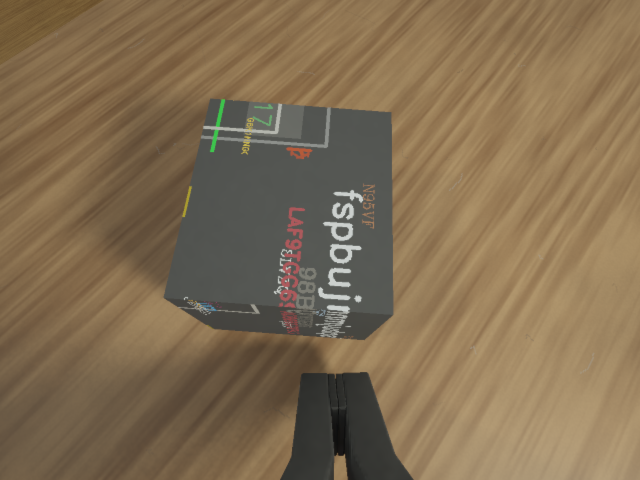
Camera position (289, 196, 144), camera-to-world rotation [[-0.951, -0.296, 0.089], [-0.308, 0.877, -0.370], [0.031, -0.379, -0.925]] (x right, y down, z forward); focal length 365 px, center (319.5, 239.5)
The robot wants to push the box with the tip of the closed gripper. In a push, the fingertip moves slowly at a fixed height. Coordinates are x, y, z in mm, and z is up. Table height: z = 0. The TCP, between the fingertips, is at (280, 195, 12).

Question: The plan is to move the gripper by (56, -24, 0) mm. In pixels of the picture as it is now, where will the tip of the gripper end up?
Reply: (209, 278)

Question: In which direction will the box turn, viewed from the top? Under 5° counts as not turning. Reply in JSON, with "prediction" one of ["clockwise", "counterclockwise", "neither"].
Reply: {"prediction": "clockwise"}

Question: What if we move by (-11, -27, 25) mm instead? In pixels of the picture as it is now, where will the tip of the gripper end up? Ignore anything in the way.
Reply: (402, 314)
